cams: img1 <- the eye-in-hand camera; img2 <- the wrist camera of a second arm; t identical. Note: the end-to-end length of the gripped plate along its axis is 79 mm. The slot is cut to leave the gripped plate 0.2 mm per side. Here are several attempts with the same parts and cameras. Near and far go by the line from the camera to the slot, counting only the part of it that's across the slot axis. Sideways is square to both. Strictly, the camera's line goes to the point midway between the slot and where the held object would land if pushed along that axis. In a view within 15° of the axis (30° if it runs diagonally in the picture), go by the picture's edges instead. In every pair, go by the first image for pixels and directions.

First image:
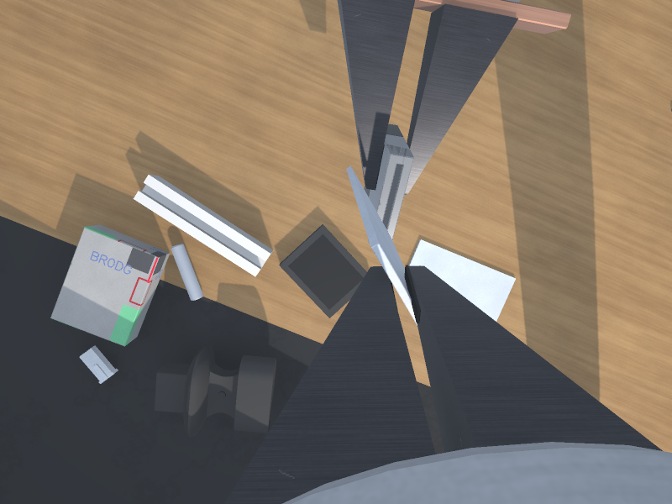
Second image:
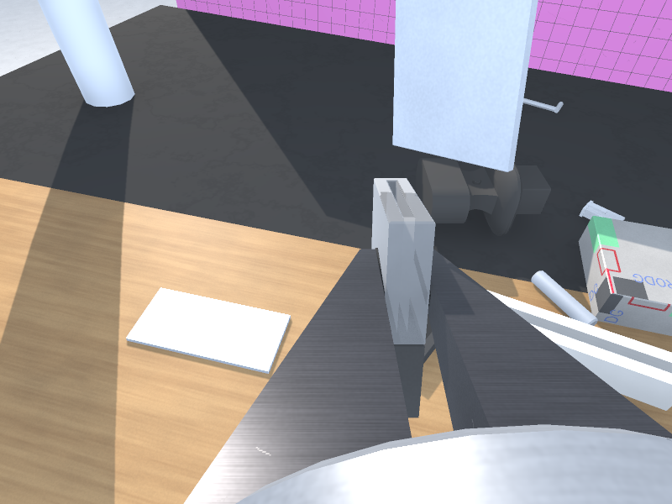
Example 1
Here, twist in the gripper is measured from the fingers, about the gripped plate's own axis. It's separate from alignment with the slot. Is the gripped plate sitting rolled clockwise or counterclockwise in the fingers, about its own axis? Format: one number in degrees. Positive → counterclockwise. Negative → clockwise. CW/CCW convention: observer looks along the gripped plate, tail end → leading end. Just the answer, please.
29
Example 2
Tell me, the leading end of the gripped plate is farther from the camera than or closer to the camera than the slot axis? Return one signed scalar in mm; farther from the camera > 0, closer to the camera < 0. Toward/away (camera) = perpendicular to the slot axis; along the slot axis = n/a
-7.3
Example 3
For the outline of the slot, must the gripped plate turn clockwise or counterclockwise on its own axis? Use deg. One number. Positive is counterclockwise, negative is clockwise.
-39
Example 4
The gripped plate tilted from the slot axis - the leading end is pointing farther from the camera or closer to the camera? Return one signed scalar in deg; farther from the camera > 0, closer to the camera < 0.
4
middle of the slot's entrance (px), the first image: (390,203)

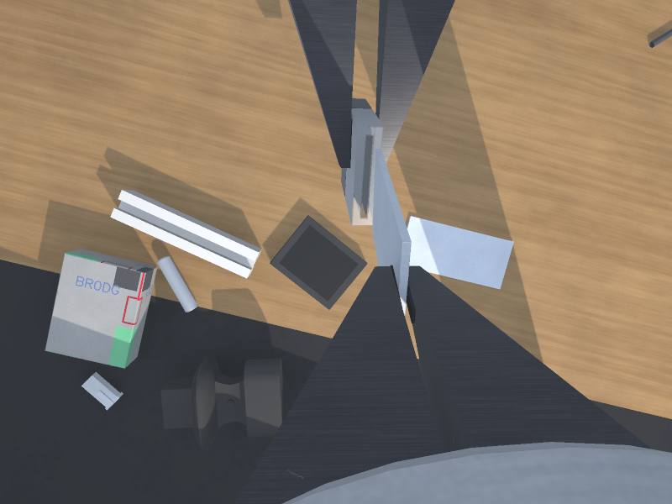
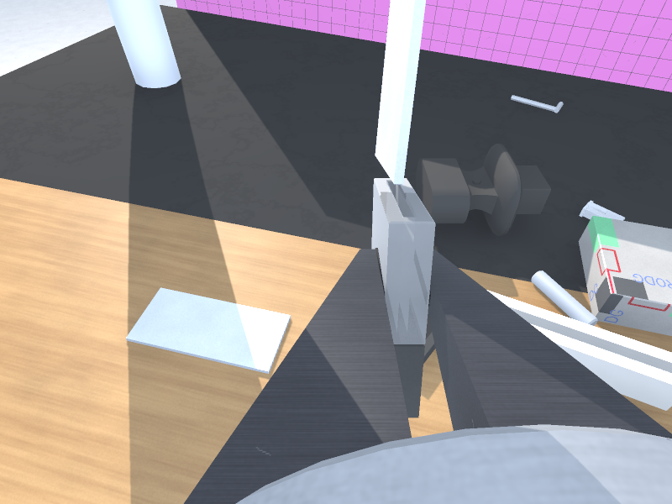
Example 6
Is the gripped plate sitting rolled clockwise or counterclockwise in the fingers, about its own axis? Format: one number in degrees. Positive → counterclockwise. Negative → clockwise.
-1
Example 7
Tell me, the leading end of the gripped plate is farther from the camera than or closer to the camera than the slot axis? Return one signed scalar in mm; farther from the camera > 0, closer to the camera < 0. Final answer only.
4.0
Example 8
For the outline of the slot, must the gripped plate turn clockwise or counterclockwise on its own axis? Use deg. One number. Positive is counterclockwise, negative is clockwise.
-2
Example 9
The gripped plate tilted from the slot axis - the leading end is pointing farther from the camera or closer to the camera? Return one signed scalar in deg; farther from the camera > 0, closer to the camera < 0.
2
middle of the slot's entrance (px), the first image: (366,178)

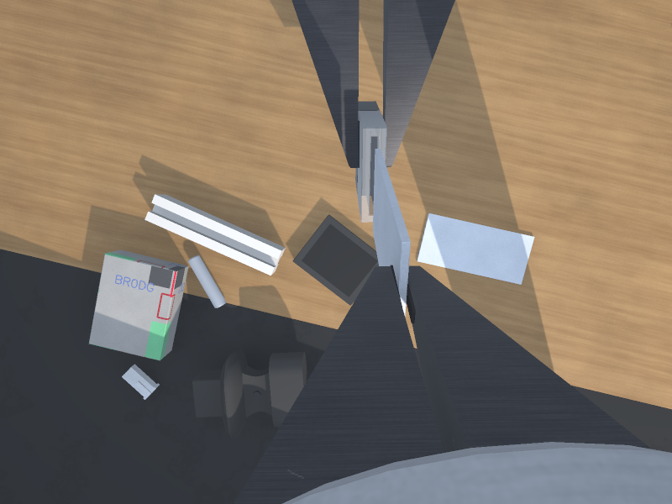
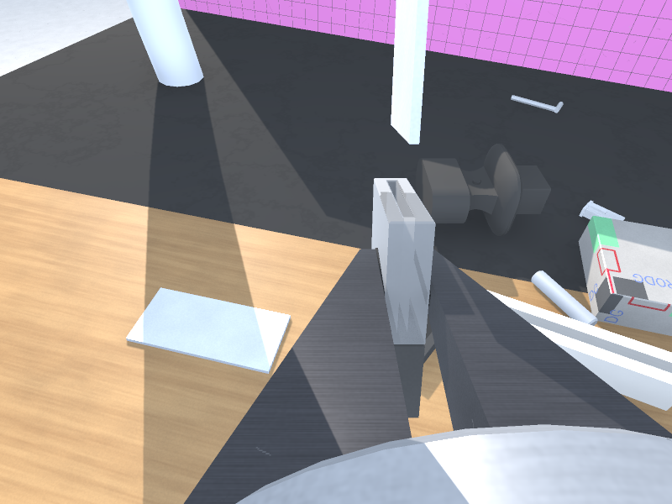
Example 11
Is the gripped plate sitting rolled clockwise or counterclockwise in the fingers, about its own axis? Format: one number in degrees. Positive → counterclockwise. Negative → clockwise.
0
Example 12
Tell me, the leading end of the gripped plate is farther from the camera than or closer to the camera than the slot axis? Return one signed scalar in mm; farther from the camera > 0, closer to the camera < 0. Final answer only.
0.0
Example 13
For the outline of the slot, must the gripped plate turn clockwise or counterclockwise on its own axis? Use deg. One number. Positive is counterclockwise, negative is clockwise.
0
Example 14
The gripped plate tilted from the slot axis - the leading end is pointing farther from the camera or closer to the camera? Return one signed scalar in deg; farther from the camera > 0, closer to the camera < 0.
0
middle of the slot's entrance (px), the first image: (373,177)
